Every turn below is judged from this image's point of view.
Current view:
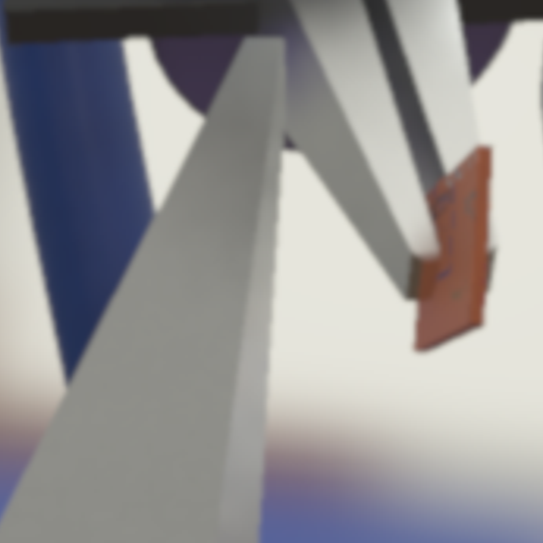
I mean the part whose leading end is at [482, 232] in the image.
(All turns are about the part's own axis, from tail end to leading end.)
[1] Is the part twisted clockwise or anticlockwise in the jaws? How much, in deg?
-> clockwise, 12 degrees
